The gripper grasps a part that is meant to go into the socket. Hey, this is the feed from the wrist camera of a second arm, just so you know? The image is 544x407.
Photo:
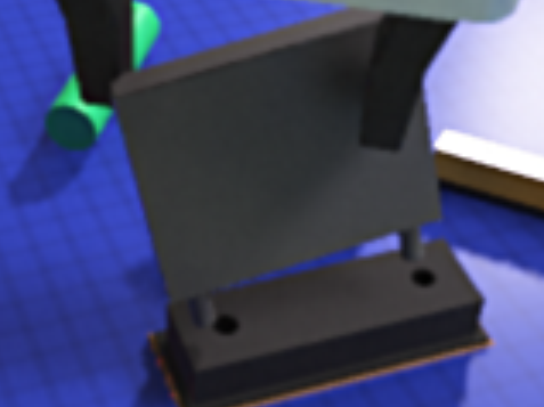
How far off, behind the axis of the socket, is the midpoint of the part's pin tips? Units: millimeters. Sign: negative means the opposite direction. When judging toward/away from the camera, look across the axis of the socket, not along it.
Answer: -3.6
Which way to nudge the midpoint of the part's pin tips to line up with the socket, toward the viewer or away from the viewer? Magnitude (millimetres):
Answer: 3.6 mm away
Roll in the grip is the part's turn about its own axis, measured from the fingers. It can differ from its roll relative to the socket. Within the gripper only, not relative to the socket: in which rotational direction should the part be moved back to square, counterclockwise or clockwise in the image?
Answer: Clockwise
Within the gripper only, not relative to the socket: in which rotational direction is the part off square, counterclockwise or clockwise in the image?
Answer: Counterclockwise
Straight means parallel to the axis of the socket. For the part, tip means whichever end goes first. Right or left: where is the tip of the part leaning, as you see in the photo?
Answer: right
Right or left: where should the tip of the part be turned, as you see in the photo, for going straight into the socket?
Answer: left
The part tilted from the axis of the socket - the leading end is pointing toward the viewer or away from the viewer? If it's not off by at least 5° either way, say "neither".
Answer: toward
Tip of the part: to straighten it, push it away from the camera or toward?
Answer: Away
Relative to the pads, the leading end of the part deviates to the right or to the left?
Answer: right
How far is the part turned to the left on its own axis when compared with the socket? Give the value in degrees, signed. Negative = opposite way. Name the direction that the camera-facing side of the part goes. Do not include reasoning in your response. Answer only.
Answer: 4
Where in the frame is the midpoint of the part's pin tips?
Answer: x=309, y=290
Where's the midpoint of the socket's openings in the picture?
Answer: x=326, y=300
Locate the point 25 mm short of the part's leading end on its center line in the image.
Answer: x=286, y=179
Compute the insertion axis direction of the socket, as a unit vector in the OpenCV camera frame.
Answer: [-0.02, 0.72, 0.69]
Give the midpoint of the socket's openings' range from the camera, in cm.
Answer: 25.1 cm
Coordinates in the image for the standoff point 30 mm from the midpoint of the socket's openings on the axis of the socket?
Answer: x=341, y=188
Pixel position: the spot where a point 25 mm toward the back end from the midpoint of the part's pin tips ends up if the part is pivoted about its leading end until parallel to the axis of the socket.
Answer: x=320, y=194
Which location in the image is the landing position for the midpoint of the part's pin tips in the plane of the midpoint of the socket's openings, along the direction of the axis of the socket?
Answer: x=307, y=312
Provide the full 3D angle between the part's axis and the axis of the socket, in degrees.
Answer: 18
